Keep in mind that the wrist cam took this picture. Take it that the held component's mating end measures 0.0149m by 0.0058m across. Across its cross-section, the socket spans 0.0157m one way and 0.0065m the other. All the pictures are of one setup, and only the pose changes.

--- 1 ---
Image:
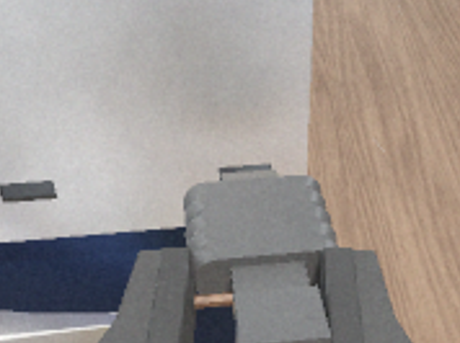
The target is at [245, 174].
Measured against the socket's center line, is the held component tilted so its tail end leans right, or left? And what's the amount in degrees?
0.0°

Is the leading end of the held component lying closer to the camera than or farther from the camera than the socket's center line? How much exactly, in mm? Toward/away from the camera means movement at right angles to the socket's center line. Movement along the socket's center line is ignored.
closer, 10 mm

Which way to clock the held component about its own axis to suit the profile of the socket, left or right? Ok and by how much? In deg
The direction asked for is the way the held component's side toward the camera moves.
0.0°

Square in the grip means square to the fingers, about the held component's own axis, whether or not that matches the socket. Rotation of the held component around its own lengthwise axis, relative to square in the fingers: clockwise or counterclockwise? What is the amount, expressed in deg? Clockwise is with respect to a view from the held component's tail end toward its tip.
counterclockwise, 0.2°

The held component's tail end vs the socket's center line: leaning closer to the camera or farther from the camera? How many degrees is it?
0.0°
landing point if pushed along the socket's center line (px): [242, 146]
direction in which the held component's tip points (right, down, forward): [-0.13, -0.65, 0.75]

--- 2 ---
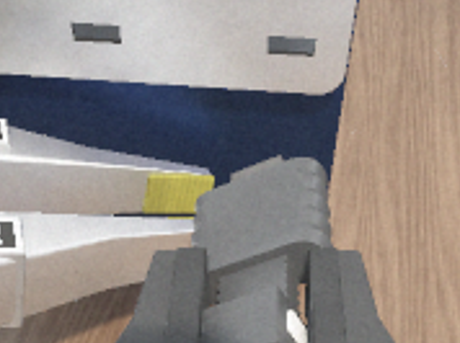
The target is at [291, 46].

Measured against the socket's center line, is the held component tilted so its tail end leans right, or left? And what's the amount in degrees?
right, 1.8°

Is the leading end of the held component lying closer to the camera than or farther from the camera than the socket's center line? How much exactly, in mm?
farther, 2 mm

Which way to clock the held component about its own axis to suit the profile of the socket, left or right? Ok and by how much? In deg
right, 28.9°

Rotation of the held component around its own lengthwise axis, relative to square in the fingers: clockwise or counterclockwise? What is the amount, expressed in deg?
counterclockwise, 25.7°

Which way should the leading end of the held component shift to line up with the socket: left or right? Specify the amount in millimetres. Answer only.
right, 7 mm

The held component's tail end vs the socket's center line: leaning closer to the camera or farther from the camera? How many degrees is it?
closer, 3.6°
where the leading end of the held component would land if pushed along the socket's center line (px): [268, 51]
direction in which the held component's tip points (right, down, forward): [0.00, -0.70, 0.72]

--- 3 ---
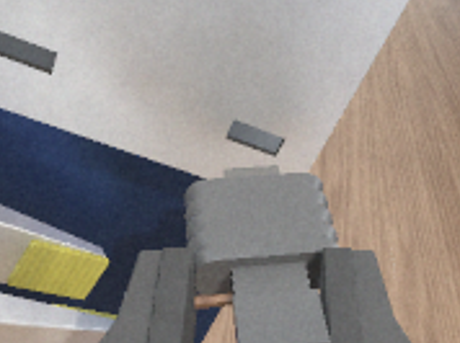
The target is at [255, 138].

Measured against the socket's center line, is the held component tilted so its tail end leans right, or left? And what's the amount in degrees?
right, 3.9°

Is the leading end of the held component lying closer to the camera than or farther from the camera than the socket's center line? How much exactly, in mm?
farther, 4 mm

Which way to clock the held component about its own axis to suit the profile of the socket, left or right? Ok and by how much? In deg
right, 25.0°

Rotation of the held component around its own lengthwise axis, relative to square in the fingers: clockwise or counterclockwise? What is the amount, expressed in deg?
clockwise, 0.1°

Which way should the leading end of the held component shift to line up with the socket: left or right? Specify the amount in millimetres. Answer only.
right, 2 mm

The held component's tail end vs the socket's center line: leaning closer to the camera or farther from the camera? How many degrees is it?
farther, 2.0°
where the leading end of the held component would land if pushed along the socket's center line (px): [249, 152]
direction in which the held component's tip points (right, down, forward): [-0.12, -0.67, 0.73]

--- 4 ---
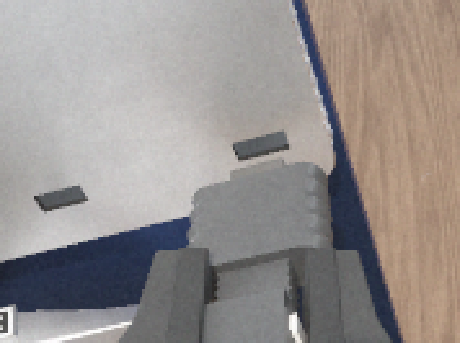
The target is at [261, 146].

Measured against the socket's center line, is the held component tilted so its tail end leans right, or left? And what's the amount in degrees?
right, 0.1°

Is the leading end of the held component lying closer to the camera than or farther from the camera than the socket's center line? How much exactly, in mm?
0 mm

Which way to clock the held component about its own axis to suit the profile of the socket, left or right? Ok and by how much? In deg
0.0°

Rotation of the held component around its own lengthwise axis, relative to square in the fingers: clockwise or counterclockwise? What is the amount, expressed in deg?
counterclockwise, 17.6°

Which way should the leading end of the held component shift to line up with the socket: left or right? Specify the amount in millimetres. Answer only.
0 mm

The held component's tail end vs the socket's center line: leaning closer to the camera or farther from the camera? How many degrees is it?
farther, 0.1°
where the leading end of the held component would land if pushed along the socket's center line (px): [260, 146]
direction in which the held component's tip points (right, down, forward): [0.00, -0.70, 0.72]

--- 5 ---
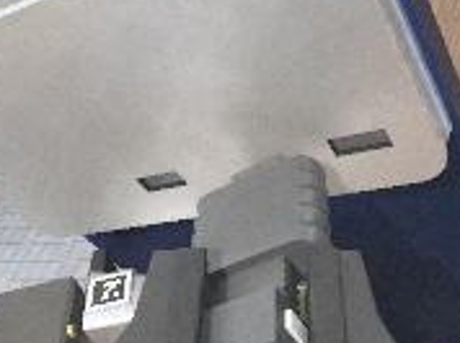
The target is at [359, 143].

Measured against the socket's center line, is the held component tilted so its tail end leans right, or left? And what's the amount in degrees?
right, 10.3°

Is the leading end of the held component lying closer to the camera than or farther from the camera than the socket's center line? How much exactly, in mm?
farther, 17 mm

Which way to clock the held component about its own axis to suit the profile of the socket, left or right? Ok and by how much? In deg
right, 1.5°

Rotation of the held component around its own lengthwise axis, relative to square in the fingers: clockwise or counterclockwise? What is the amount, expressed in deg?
counterclockwise, 28.7°

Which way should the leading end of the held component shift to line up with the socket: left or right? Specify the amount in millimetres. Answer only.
right, 23 mm

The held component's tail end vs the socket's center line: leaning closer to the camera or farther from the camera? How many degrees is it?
closer, 15.3°
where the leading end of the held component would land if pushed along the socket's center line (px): [262, 164]
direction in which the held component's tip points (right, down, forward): [0.00, -0.70, 0.72]

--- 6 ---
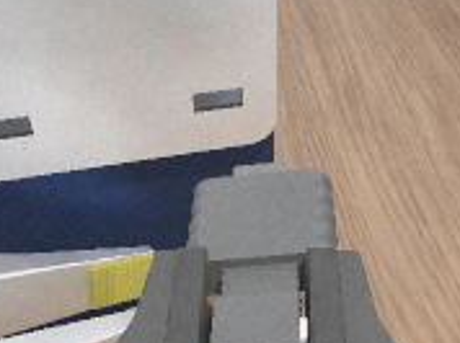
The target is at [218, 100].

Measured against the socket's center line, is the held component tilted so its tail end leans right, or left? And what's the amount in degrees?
left, 14.2°

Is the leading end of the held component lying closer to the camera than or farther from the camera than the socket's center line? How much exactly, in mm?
farther, 2 mm

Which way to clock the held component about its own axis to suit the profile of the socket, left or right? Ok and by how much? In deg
right, 7.0°

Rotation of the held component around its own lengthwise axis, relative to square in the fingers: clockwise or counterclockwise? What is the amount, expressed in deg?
counterclockwise, 7.0°

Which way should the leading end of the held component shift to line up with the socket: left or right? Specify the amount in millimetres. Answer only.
left, 4 mm
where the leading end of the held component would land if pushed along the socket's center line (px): [232, 99]
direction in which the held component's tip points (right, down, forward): [0.00, -0.70, 0.72]

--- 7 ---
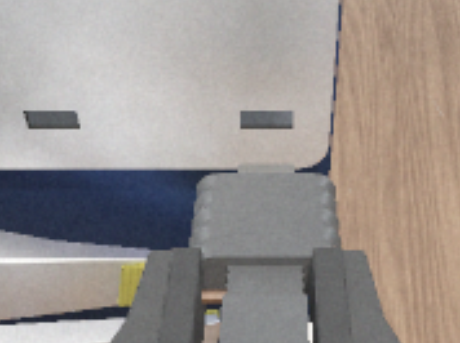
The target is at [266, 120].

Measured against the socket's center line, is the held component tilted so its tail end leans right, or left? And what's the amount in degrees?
0.0°

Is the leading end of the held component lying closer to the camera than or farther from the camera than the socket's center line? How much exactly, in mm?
0 mm

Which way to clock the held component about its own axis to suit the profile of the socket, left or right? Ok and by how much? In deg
0.0°

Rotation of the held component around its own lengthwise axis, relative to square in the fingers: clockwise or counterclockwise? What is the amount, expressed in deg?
0.0°

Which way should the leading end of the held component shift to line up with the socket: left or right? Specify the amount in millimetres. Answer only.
0 mm

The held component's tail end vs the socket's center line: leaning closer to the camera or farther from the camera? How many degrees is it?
0.0°
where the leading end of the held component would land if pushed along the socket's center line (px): [266, 120]
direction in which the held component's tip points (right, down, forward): [0.00, -0.70, 0.72]

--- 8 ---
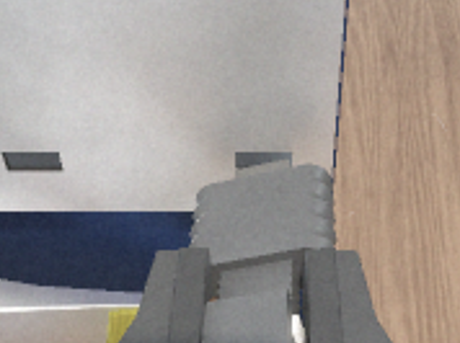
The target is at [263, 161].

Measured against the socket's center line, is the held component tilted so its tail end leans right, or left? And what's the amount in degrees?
left, 1.3°

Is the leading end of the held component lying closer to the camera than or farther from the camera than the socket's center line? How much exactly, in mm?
0 mm

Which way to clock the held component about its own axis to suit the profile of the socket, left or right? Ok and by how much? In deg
right, 15.6°

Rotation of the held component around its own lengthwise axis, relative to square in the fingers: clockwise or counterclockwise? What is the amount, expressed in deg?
counterclockwise, 15.6°

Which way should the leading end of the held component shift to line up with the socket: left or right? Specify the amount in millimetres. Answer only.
0 mm

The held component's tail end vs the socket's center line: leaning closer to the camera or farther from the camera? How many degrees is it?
closer, 0.1°
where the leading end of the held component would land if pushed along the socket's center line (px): [264, 161]
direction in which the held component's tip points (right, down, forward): [0.02, -0.69, 0.72]
